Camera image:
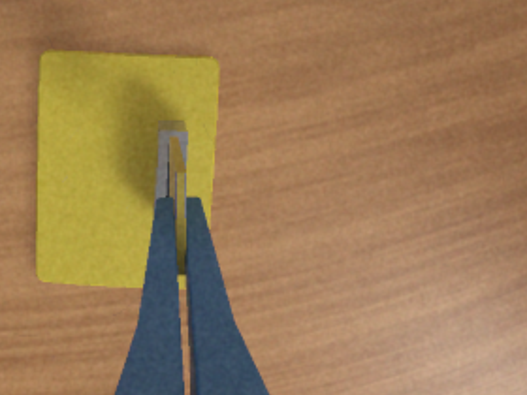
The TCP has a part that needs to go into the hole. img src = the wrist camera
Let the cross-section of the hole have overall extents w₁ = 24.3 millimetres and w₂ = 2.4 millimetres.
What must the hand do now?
Roll the part 3 degrees clockwise, as seen from its rear end. Move the part 1 mm left and 4 mm away from the camera. Then push it straight in.
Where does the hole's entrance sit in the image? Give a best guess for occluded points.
(171, 182)
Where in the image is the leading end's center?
(173, 180)
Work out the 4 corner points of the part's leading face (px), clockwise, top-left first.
(169, 136), (177, 135), (177, 223), (169, 223)
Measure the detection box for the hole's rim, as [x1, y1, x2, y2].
[164, 140, 177, 222]
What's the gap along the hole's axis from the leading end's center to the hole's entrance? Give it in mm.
12 mm
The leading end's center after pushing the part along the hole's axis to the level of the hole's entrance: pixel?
(171, 167)
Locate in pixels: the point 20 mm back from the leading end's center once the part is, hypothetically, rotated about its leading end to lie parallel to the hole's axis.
(178, 206)
